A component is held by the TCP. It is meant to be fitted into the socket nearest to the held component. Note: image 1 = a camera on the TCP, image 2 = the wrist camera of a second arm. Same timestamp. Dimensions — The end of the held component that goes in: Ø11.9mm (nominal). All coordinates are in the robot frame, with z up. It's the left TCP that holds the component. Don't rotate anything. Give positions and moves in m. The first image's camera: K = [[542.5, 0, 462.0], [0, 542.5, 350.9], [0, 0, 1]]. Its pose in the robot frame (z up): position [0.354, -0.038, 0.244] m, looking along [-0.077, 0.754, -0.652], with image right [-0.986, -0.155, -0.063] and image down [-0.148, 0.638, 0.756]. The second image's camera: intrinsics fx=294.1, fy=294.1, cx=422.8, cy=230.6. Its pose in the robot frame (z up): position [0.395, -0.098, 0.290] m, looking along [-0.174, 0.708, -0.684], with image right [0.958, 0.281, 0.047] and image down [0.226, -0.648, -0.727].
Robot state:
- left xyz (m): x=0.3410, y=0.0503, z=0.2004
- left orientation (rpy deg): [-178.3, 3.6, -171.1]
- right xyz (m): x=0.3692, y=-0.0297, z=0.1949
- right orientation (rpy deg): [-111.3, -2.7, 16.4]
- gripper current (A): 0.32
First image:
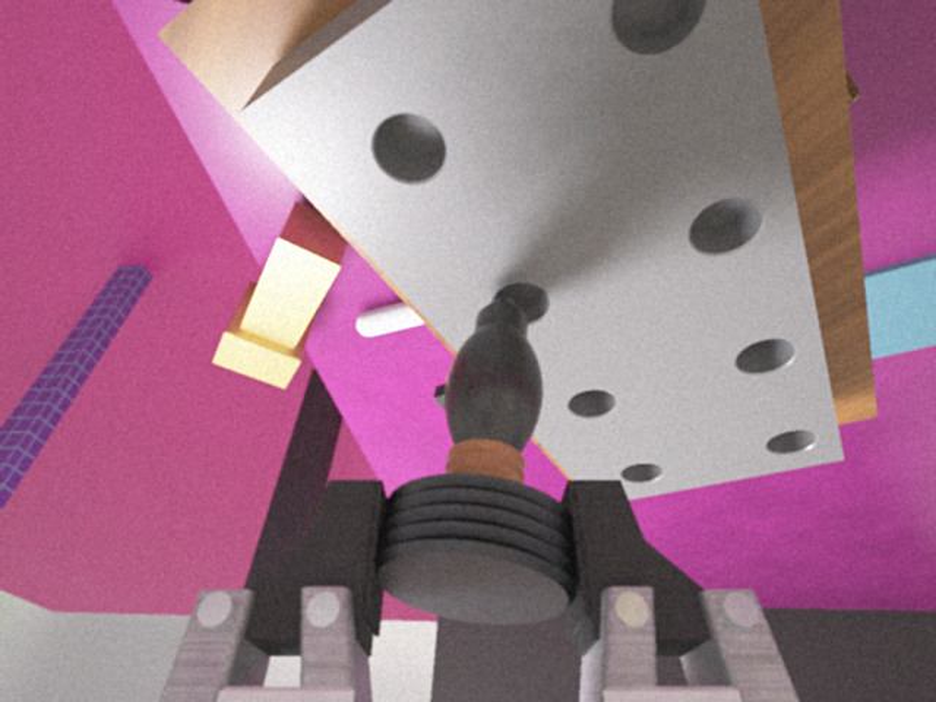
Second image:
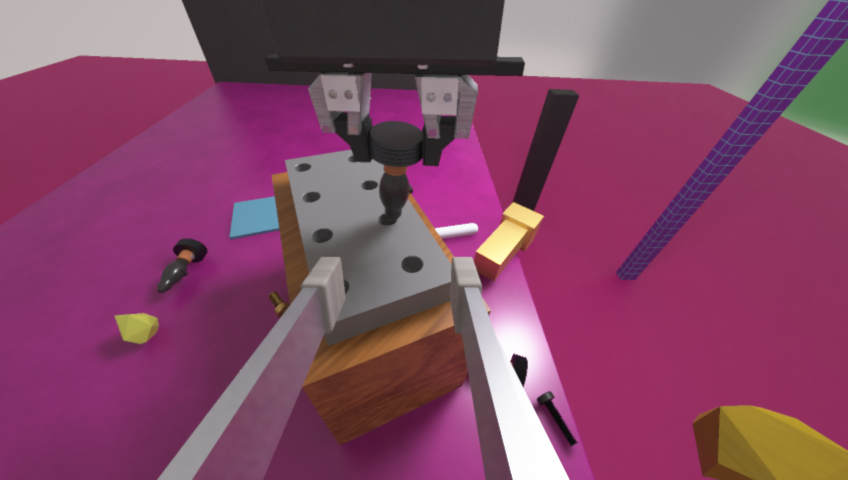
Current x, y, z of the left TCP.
x=0.3410, y=0.0503, z=0.2004

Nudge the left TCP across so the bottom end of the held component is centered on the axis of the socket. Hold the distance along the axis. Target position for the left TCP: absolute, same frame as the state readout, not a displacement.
x=0.3366, y=0.0510, z=0.2004

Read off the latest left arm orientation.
[-178.3, 3.6, -171.1]
